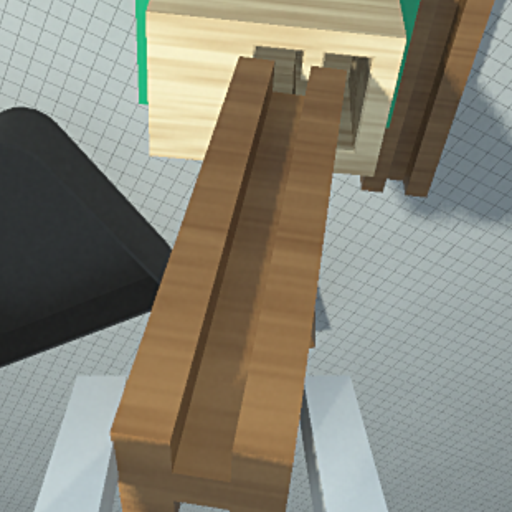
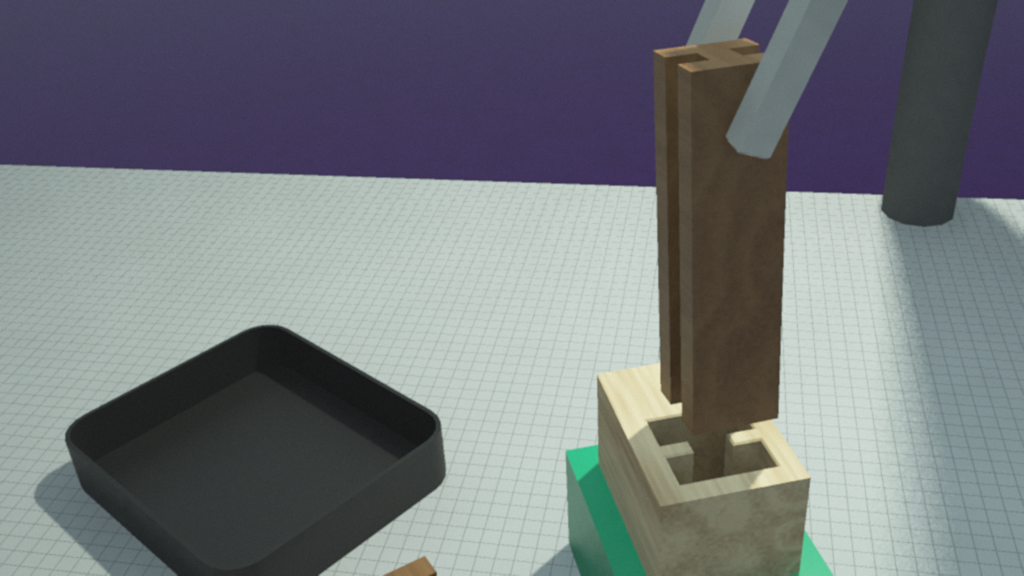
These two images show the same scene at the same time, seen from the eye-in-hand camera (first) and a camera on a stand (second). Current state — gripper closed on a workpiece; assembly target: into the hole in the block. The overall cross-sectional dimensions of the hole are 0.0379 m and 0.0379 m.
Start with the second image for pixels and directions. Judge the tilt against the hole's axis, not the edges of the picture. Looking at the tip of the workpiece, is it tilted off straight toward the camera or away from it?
Toward

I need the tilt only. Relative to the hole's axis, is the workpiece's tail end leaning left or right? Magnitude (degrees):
left, 2.5 degrees

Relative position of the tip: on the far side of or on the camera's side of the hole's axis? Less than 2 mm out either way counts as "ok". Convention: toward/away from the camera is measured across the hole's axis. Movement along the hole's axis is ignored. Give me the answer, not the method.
far side

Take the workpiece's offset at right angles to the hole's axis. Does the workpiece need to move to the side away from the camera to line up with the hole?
No

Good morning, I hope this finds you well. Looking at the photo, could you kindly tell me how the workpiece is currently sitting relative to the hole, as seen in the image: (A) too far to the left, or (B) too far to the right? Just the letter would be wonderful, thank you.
B
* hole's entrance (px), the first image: x=307, y=102
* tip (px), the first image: x=288, y=108
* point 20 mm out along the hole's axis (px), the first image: x=307, y=137
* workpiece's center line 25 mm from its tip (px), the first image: x=278, y=155
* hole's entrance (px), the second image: x=710, y=442
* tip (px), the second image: x=717, y=404
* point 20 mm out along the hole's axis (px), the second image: x=712, y=400
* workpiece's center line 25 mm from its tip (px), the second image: x=718, y=346
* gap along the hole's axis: 12 mm
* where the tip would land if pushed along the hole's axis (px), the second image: x=716, y=429
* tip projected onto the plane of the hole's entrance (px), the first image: x=289, y=88
